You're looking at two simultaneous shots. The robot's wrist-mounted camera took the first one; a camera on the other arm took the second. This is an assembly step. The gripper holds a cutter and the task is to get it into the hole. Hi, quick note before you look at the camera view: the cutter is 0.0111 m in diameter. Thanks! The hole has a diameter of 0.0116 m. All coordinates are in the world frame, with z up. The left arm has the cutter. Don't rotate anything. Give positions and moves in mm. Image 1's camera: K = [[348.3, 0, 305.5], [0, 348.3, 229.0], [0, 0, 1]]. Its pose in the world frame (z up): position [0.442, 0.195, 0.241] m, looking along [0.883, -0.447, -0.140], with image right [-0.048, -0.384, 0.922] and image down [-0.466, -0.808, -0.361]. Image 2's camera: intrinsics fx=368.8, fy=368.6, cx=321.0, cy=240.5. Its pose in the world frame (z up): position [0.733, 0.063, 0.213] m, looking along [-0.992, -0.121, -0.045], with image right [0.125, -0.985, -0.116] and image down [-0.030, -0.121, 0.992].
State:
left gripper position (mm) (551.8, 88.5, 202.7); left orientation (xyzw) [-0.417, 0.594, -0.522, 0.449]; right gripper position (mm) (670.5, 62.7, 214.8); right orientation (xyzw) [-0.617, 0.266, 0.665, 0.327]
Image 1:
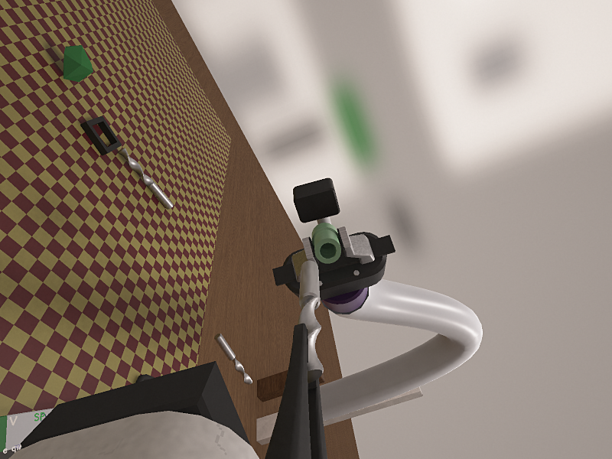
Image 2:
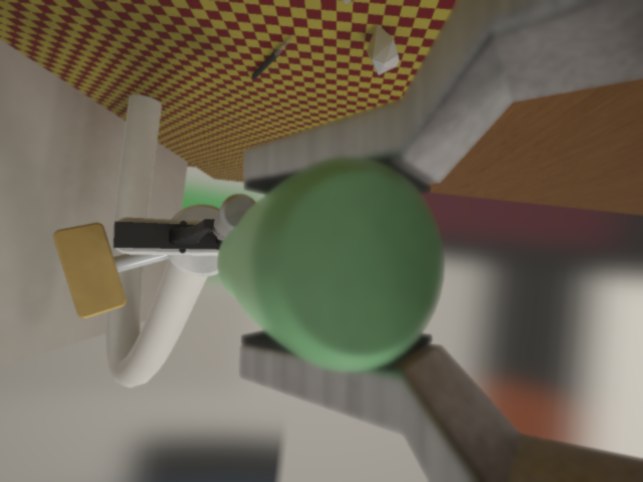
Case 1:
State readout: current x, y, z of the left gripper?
(551.8, 88.5, 202.7)
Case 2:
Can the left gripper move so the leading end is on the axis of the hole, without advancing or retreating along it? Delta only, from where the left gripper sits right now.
(0.2, -2.2, 13.6)
